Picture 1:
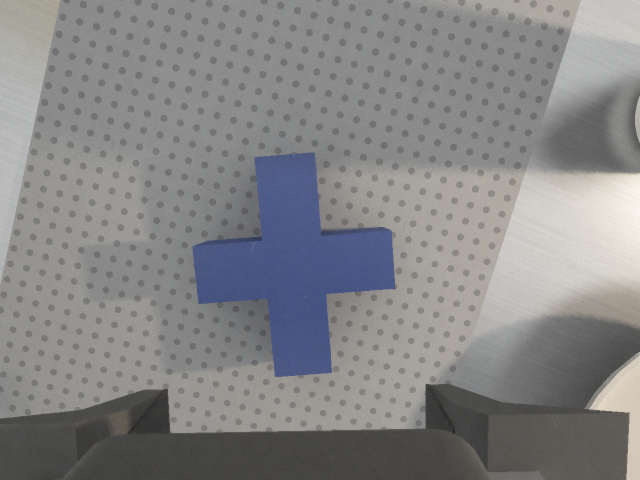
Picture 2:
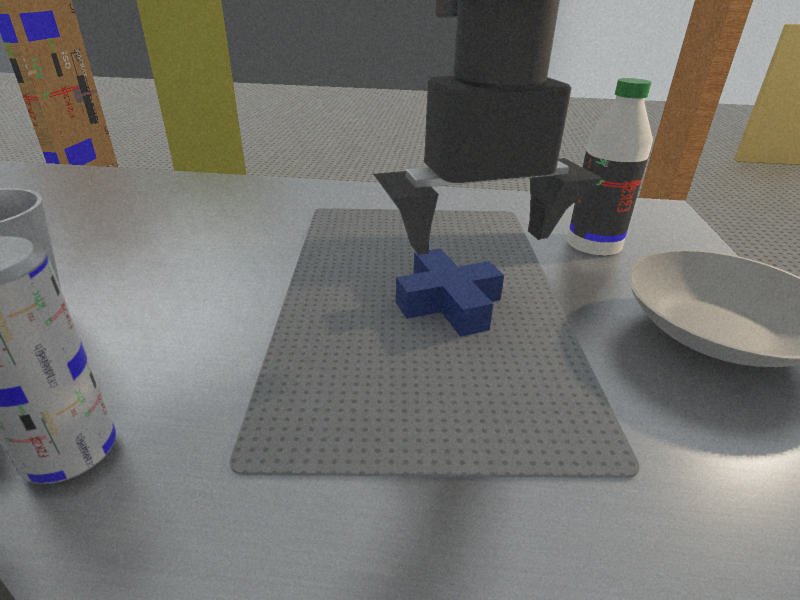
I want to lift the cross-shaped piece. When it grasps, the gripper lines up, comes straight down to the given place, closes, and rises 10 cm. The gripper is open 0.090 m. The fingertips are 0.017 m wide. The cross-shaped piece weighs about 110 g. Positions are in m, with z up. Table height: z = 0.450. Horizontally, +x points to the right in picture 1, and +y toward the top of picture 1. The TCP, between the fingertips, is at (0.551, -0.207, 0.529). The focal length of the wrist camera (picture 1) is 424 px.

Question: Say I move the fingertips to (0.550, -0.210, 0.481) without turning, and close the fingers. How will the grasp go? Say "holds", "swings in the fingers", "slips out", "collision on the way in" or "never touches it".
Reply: never touches it

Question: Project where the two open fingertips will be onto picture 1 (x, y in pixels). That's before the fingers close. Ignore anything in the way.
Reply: (203, 365) and (396, 362)
